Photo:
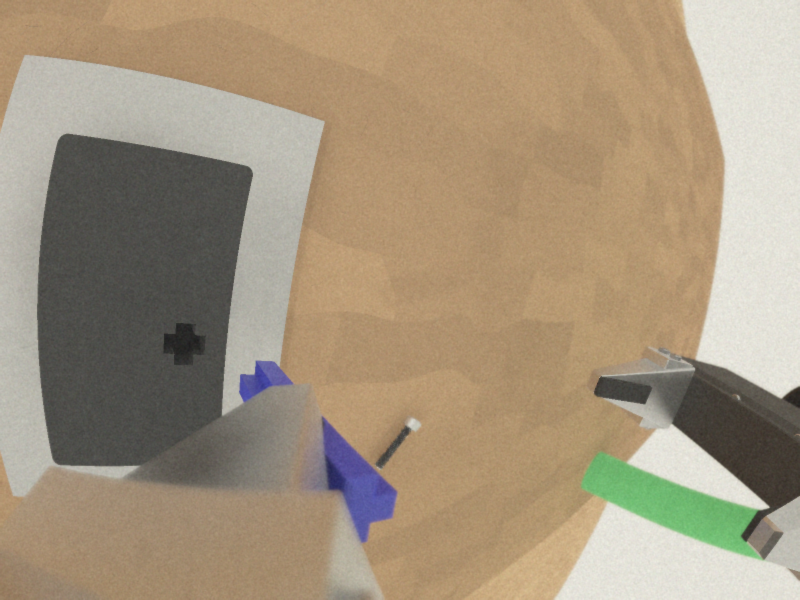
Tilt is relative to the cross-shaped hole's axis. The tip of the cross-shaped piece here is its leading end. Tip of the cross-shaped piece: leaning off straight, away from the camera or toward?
Away

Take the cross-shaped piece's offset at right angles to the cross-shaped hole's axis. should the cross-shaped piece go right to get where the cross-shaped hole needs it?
no

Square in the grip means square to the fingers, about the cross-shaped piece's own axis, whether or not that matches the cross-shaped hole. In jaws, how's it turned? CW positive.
+24°

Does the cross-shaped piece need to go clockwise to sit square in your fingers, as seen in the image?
No

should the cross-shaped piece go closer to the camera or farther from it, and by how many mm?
closer to the camera, 7.5 mm

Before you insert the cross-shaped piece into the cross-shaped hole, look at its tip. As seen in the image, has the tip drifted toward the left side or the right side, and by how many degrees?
The right side, 3 degrees

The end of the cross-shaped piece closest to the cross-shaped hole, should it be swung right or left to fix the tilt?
It should be swung left.

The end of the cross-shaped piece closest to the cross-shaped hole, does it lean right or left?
It leans right.
